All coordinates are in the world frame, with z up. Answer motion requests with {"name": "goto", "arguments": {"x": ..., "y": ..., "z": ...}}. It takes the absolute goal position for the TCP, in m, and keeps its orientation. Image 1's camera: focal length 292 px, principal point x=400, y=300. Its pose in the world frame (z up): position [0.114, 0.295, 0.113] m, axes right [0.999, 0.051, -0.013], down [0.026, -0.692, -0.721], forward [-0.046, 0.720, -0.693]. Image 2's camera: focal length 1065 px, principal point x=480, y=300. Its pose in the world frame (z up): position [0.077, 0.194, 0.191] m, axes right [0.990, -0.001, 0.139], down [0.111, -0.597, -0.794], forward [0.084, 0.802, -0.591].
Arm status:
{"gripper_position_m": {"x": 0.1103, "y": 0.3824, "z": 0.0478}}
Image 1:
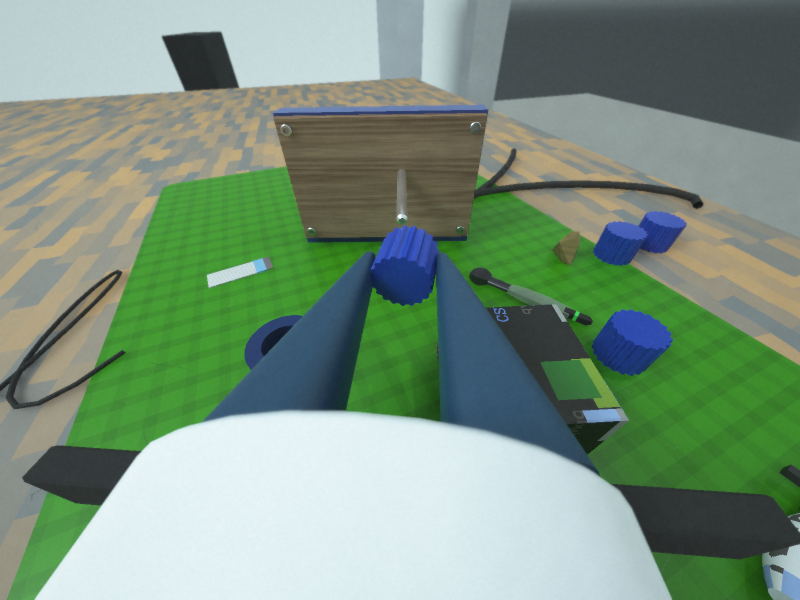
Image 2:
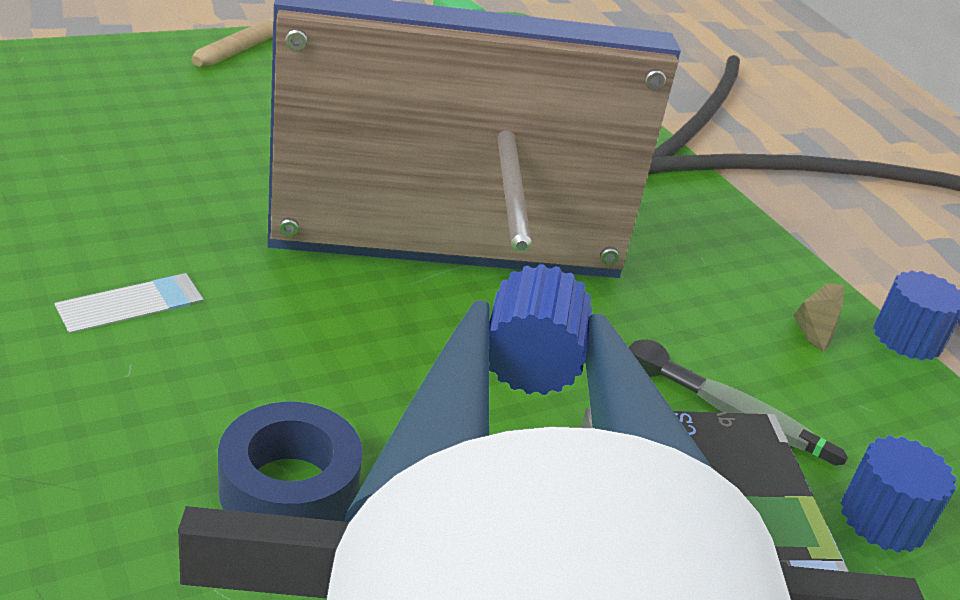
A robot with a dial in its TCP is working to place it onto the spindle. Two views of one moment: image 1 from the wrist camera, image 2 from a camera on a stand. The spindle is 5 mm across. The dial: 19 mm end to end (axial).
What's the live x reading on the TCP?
0.1103 m

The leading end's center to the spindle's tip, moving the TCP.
{"name": "goto", "arguments": {"x": 0.1059, "y": 0.4050, "z": 0.0482}}
